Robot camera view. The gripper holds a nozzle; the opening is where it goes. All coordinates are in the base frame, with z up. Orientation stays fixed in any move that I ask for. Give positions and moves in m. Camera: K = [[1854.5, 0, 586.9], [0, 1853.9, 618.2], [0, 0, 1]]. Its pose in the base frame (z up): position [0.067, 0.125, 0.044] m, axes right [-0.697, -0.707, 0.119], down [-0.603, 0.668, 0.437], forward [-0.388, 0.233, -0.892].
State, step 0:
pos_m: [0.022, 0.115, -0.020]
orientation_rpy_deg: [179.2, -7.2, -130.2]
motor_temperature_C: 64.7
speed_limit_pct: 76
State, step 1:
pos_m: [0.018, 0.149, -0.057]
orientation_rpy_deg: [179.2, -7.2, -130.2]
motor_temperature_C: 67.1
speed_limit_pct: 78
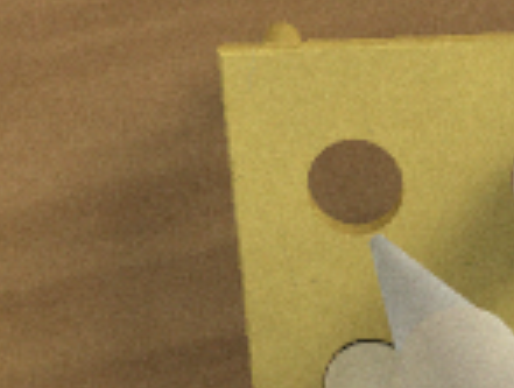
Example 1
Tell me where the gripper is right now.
[0.018, 0.149, -0.057]

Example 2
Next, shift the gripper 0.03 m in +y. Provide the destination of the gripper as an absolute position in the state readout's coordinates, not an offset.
[0.018, 0.179, -0.057]

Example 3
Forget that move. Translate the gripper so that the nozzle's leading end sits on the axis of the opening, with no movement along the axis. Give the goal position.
[0.020, 0.150, -0.057]
